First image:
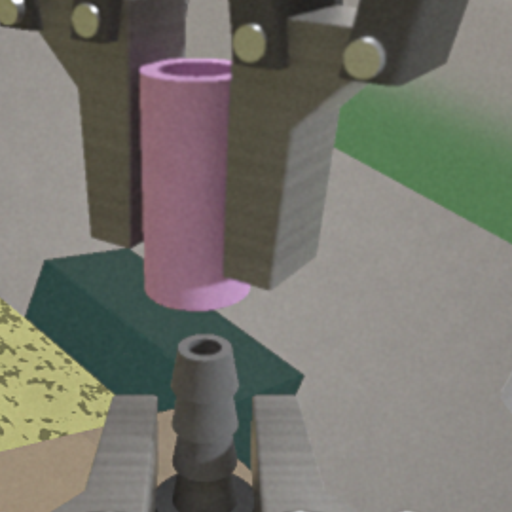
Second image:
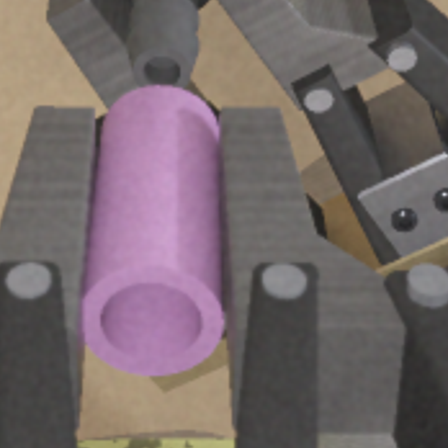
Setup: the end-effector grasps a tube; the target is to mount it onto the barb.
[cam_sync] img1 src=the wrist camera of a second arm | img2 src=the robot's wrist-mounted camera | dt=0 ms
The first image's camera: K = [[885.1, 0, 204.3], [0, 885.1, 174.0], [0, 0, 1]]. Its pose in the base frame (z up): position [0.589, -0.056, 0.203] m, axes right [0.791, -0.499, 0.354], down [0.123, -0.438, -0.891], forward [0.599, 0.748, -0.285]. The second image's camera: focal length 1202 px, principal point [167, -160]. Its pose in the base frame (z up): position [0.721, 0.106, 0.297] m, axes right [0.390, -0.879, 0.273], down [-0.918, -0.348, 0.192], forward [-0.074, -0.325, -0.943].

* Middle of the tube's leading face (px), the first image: [197, 287]
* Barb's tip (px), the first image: [204, 347]
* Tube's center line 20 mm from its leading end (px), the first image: [197, 163]
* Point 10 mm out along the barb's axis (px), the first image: [204, 290]
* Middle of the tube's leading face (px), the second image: [160, 133]
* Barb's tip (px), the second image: [161, 72]
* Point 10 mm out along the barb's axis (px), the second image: [159, 113]
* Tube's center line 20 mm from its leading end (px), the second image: [155, 234]
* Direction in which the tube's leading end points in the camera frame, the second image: [0.03, -0.39, 0.92]
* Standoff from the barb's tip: 11.4 mm
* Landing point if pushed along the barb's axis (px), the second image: [162, 85]
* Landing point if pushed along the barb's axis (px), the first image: [197, 353]
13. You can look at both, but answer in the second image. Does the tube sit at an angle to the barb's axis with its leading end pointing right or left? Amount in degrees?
0°
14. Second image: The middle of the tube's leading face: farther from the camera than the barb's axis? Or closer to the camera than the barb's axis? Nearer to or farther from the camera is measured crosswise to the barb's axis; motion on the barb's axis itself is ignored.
Farther
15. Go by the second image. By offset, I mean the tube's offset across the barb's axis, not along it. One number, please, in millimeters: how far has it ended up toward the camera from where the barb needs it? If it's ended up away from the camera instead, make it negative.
-2.3 mm
